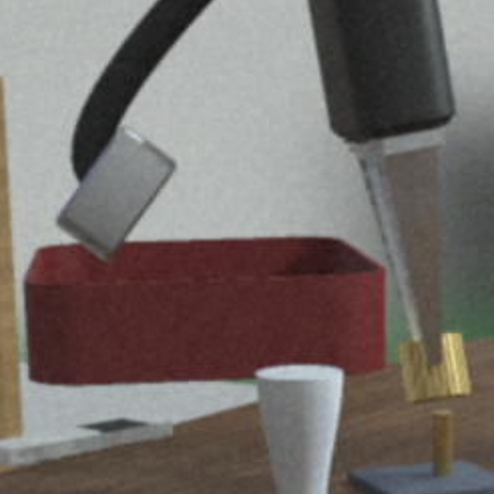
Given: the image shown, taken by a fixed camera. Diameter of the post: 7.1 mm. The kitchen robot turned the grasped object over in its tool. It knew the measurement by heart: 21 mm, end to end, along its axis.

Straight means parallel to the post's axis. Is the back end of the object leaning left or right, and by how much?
Left, 9°
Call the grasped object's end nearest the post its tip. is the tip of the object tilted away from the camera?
no
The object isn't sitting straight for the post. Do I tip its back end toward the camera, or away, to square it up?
Toward
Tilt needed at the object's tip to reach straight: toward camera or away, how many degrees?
Away, 14°
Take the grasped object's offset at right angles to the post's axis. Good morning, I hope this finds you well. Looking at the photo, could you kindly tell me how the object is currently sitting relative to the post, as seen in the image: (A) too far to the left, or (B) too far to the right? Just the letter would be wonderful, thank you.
A
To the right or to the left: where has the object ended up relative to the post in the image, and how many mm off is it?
To the left, 1 mm
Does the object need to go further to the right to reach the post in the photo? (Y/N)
Y
